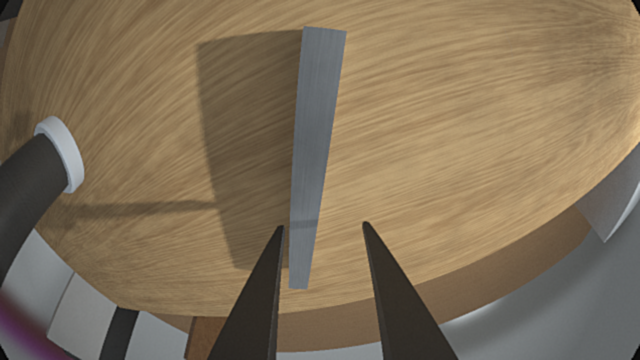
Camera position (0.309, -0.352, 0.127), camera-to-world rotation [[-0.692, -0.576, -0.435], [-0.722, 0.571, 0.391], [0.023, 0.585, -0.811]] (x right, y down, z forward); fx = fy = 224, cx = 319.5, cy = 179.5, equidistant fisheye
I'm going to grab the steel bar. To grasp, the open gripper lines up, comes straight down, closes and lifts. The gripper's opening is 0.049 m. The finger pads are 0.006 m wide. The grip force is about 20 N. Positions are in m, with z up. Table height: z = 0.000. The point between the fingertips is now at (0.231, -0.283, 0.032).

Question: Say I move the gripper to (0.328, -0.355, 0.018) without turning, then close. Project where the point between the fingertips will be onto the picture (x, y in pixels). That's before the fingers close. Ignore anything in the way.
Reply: (291, 10)

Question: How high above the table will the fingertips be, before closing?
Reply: 0.018 m

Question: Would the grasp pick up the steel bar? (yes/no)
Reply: no
